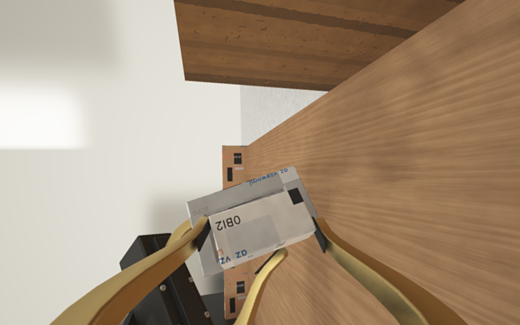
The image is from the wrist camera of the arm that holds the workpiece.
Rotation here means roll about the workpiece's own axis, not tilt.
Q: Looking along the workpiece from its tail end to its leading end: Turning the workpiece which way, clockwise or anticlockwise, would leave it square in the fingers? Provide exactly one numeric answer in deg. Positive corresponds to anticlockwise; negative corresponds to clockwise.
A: -21
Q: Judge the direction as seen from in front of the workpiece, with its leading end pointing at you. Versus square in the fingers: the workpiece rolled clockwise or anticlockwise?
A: Clockwise
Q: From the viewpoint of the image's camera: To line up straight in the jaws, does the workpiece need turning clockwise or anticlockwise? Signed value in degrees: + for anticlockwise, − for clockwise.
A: -21
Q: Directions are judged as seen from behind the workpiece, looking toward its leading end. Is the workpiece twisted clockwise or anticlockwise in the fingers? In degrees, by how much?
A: 21° anticlockwise
